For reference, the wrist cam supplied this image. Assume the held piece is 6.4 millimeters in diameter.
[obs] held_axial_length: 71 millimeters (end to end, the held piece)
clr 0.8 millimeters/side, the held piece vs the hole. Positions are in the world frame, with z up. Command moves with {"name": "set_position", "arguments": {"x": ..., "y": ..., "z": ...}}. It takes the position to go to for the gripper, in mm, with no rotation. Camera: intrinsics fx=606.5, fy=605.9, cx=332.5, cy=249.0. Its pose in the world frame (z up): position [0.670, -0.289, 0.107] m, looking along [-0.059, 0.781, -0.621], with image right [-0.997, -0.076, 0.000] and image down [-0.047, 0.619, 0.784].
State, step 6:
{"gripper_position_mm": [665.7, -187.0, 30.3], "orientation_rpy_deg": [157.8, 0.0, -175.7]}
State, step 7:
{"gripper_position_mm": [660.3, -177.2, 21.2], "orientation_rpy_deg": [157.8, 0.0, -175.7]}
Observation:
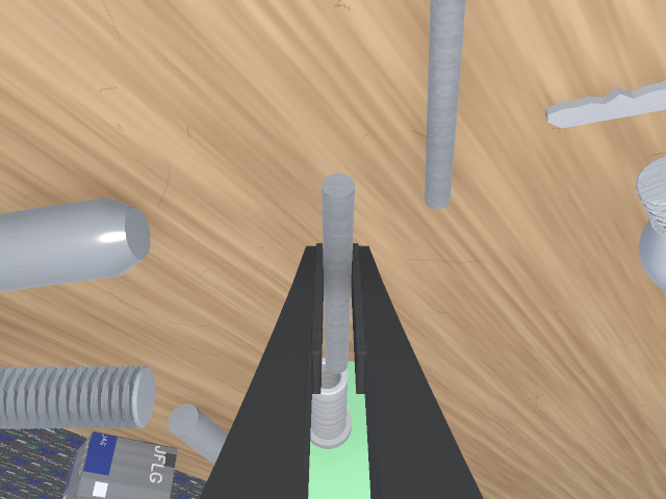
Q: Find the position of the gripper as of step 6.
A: [665.7, -187.0, 30.3]

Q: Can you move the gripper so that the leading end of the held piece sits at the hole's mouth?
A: {"name": "set_position", "arguments": {"x": 662.3, "y": -168.5, "z": 20.4}}

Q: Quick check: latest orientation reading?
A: [157.8, 0.0, -175.7]
